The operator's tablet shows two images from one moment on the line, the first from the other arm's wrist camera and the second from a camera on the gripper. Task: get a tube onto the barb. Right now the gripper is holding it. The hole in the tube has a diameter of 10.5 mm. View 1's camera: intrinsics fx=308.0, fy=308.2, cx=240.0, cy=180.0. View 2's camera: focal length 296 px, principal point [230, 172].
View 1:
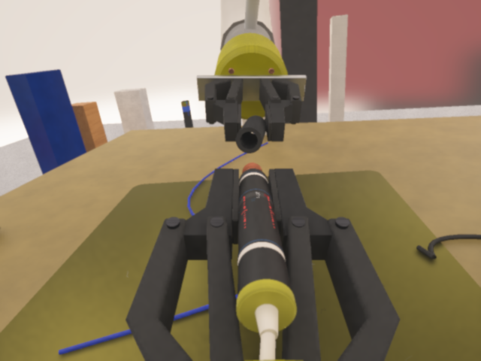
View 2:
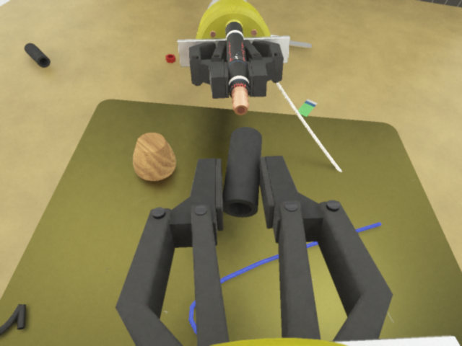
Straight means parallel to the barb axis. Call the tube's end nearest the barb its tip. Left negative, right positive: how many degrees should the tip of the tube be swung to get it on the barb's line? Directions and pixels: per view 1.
8°
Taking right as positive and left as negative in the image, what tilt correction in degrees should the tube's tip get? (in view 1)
8°
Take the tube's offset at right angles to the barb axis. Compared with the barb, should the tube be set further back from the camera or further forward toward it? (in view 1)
Further back
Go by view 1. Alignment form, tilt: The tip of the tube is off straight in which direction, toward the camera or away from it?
The tip is off straight by 2° toward the camera.
